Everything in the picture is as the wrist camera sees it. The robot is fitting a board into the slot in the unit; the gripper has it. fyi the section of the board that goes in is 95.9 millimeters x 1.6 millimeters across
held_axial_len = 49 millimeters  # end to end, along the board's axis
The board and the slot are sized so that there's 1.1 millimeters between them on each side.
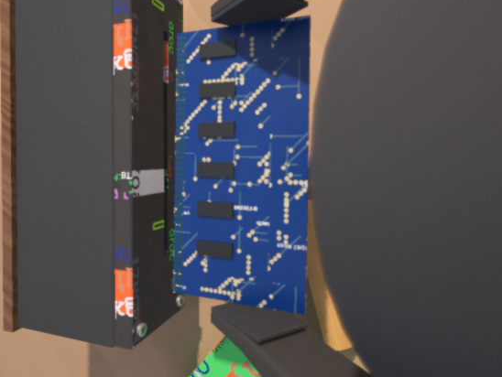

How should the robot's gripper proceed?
Shift the board 8.2 mm up in the image and 21.5 mm away from the camera. Then guide it straight in.

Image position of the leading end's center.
(175, 163)

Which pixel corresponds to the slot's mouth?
(166, 142)

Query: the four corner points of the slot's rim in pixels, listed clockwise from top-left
(163, 30), (167, 33), (168, 251), (164, 253)

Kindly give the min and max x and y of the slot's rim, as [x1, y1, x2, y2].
[163, 30, 168, 253]

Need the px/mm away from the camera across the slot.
1.2

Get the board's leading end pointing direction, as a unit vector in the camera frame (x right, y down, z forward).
[-0.92, -0.02, 0.38]

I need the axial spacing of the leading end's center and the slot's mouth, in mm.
16.6 mm

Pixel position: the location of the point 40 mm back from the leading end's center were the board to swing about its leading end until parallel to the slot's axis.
(281, 163)
